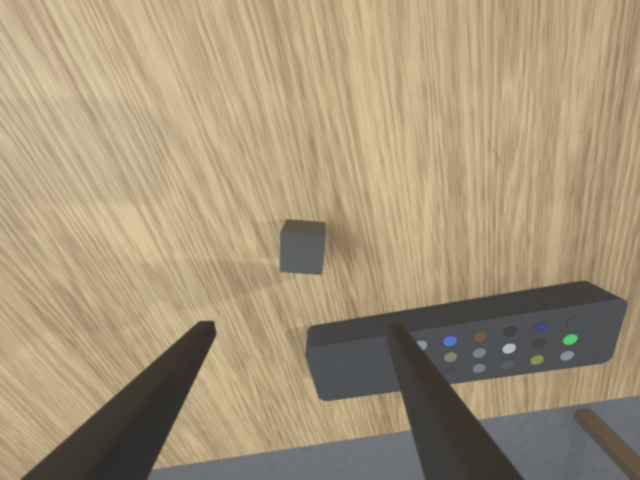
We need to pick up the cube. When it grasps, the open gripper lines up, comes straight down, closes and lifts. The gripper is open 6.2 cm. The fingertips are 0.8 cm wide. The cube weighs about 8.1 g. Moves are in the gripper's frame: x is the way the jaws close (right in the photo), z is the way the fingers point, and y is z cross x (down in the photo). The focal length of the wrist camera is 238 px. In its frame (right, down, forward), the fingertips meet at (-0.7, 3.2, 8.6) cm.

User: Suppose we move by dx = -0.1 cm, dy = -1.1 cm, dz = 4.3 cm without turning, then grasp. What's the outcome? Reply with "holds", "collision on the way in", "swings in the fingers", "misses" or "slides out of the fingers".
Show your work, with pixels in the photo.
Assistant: Open fingertips: (245, 251) and (365, 252)
Their height above the table: 1.0 cm
Way in: clear.
The fingers overlap it by 1.1 cm from their tips.
Width at the pads: 2.0 cm
Once gripped, the pads press on it head-on.
Weight: about 8.1 g
Center of mass: (303, 245), 0.4 cm horizontally from the middle of where it's gripped
The pads can hold that.
Answer: holds

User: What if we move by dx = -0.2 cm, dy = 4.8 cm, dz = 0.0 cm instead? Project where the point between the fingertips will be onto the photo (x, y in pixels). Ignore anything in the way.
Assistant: (299, 417)

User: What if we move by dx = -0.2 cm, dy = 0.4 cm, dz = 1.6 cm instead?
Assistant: (300, 309)
